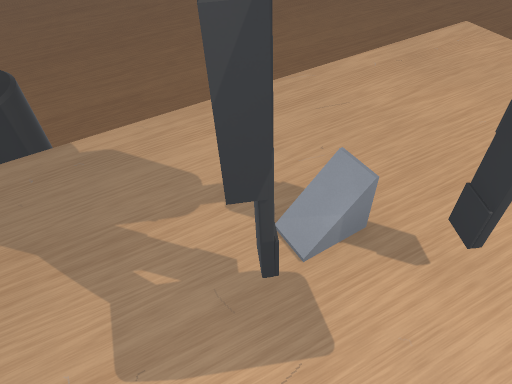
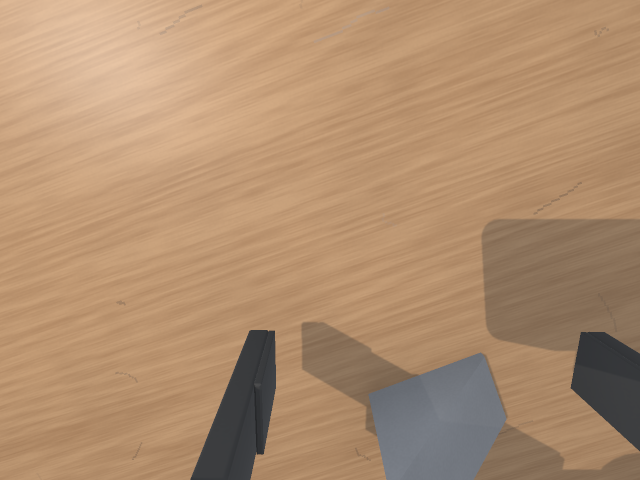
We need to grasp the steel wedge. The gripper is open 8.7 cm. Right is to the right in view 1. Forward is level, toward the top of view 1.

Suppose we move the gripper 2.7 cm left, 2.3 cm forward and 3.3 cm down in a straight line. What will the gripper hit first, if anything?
The table
